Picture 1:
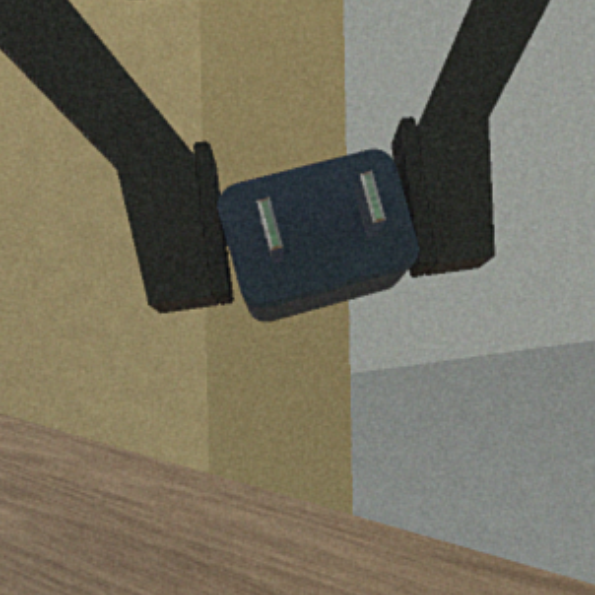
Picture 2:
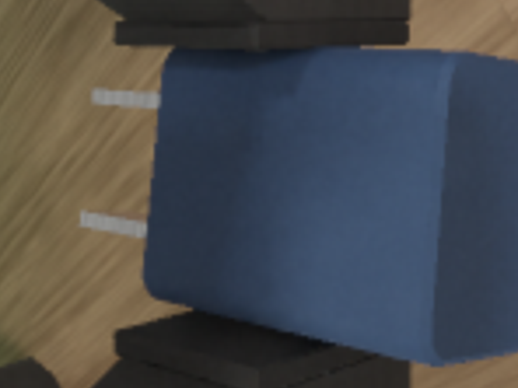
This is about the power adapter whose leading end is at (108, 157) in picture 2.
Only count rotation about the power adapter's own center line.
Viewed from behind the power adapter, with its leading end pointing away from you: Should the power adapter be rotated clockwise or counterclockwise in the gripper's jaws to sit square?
counterclockwise
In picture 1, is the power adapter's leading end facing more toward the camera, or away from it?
toward
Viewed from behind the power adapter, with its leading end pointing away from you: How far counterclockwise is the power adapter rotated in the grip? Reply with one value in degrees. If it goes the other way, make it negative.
-7.4
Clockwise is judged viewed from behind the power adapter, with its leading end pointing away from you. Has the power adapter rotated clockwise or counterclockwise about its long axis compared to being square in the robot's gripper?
clockwise
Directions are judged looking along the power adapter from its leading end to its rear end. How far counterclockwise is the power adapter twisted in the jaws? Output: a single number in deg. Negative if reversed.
7.4
